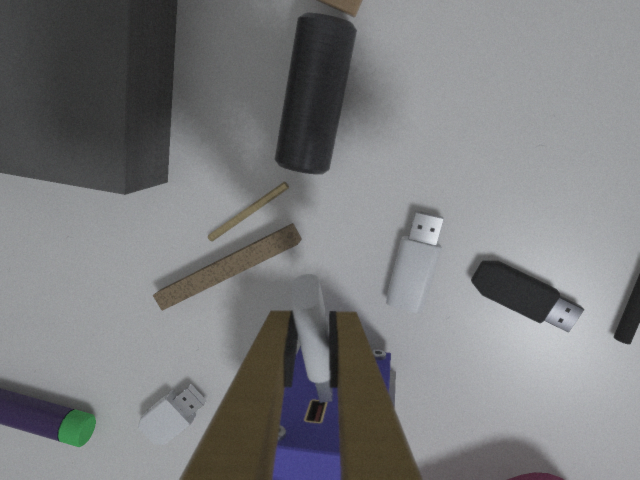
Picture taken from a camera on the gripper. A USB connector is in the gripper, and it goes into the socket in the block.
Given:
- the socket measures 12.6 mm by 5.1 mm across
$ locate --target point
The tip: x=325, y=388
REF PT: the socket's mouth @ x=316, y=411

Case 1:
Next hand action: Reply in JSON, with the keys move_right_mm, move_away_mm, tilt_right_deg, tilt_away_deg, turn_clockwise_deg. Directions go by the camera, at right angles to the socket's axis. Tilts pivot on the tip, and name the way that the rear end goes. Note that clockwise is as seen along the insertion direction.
{"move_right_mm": -3.3, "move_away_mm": 4.7, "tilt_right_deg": 9, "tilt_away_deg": 18, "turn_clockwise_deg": 9}
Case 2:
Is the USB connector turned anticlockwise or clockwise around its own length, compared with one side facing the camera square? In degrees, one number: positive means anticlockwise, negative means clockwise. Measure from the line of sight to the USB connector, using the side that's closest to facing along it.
-8
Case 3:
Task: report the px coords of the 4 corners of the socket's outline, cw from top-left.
x=312, y=400, x=325, y=401, x=320, y=422, x=305, y=420
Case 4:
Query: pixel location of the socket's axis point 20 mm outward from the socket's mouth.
x=316, y=360
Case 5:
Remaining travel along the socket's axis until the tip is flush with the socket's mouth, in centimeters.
1.2 cm
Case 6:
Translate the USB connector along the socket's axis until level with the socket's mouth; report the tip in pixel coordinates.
x=325, y=419
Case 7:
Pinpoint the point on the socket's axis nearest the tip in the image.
x=316, y=380
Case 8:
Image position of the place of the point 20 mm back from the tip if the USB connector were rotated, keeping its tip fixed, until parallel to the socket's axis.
x=326, y=334
